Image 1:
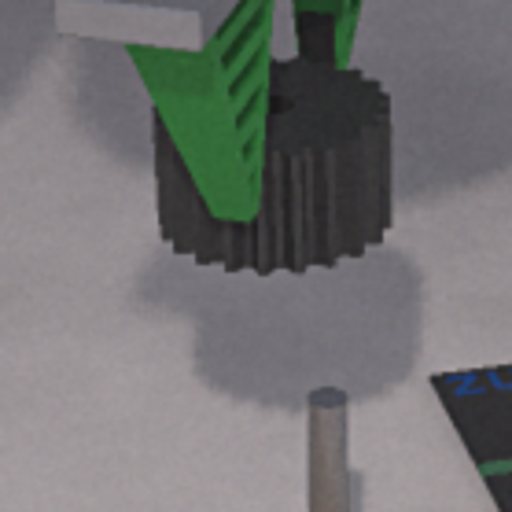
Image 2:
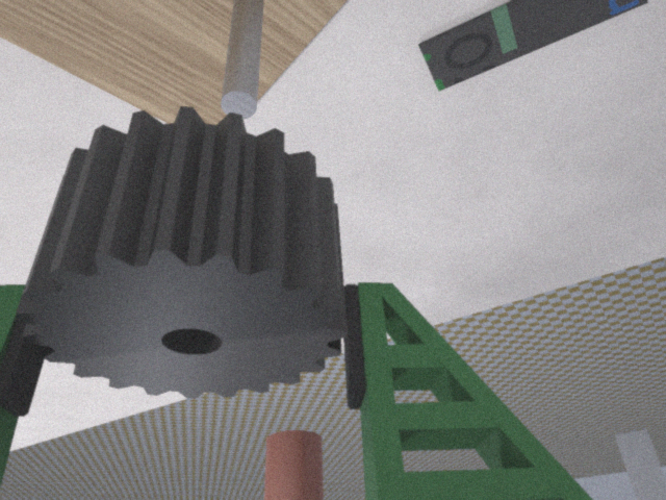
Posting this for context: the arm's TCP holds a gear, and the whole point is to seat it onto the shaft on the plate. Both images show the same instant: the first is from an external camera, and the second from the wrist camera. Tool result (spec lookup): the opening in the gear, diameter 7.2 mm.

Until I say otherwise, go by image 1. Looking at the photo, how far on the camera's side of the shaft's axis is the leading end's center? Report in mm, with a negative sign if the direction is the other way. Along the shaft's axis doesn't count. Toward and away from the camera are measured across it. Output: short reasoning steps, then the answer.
Image 1: leading end at [275, 220], shaft at [327, 397]
Image 2: leading end at [207, 212], shaft at [238, 105]
Let g be the gap along the axis, d the offset away from image 1's camera, and s the offset to the right in image 1
s ≈ -7.9 mm
In image 1 it looks 28.5 mm out along the axis: 0.86 g + 0.51 d = 28.5
In image 2 it looks -3.0 mm across the axis (right is positive): 0.89 d + 0.46 s = -3.0
Solving: g = 32.7 mm, d = 0.7 mm
Final answer: -0.7

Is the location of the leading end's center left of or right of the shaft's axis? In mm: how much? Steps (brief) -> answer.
Leading end at [275, 220], shaft at [327, 397]
Gap along the axis ≈ 32.8 mm
Pushed straight on, it lands at [279, 396]
Its miss has a component of 48.0 px left
Scale that way ≈ 6.06 px/mm
Offset = 48.0 / 6.06 = 7.9 mm
Final answer: 7.9 mm left

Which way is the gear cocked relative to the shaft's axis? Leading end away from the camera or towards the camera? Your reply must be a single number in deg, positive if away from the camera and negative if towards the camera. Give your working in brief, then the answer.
Leading end at [275, 220]
20 mm back along its center line: [271, 107]
If it were straight, that would be at [273, 108]
The difference has a component of 1.1 px away from the camera
At about 2.82 px/mm, that's 1.1 / 2.82 = 0.4 mm
Its rear end leans asin(0.4 / 20) = 1° that way, so its leading end points towards the camera
Final answer: -1
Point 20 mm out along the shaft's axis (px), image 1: [326, 291]
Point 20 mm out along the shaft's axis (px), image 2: [231, 183]
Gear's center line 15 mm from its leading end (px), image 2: [196, 303]
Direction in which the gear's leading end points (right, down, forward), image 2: [-0.05, -0.81, 0.59]
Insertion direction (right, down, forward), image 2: [-0.04, -0.82, 0.57]
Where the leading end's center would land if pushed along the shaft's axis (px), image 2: [225, 71]
